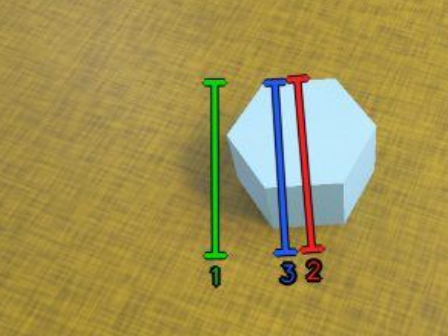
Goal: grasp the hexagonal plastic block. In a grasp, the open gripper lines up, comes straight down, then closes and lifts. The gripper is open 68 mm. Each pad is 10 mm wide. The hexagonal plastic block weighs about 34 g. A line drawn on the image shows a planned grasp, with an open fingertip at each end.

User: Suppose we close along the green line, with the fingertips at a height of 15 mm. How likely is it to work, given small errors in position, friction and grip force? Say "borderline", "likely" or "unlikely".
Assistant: unlikely
